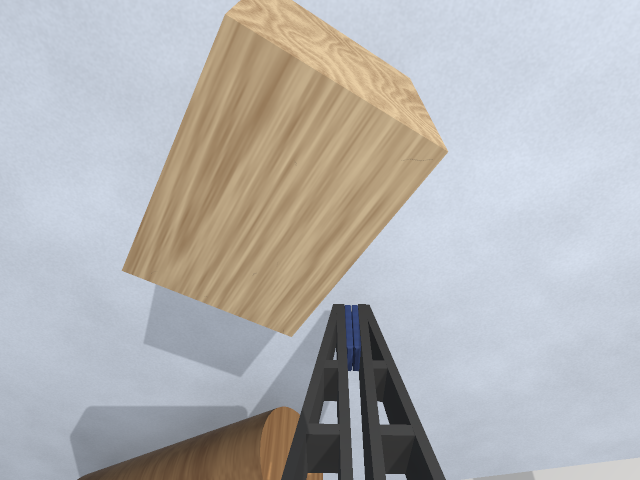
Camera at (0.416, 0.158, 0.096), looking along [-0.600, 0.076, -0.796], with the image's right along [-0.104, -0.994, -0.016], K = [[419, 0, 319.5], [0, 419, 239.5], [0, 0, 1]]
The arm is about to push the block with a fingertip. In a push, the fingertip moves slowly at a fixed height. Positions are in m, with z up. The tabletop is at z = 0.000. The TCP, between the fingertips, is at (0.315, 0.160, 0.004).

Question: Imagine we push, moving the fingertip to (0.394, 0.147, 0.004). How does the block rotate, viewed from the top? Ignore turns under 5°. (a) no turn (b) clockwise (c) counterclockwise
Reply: c

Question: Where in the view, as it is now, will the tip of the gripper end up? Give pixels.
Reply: (393, 47)

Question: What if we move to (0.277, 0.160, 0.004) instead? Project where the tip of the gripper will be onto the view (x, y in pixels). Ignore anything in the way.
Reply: (356, 386)

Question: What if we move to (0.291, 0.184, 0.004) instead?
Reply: (287, 365)
